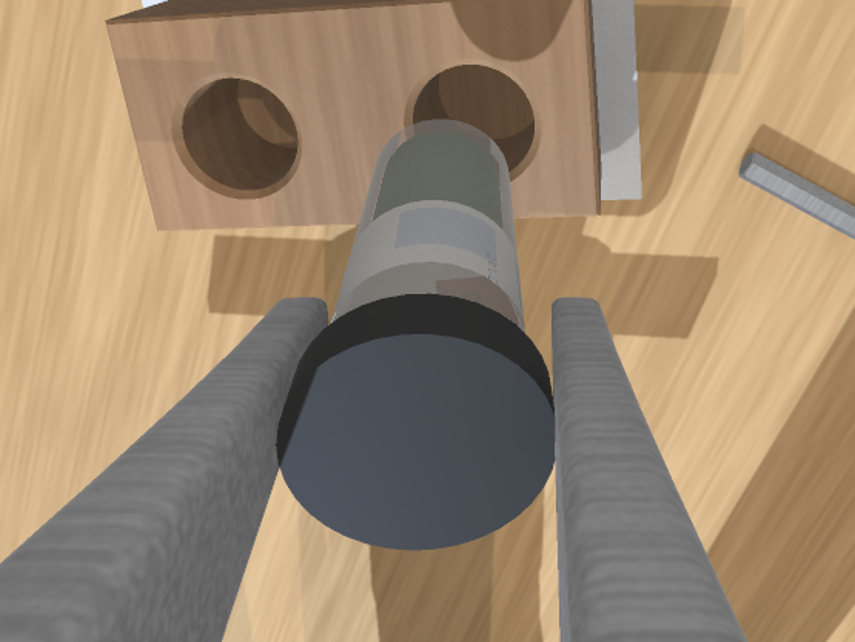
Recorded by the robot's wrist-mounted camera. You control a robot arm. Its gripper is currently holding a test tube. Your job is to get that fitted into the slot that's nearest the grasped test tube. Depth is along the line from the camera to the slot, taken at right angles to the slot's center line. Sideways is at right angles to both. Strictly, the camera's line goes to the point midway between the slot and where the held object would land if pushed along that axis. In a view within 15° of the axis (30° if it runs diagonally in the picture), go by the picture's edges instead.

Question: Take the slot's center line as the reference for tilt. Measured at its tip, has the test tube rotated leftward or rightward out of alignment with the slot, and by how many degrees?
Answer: Leftward, 10°

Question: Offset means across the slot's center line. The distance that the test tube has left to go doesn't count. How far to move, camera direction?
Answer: 3 mm toward the camera.

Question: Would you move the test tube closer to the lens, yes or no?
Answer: Yes
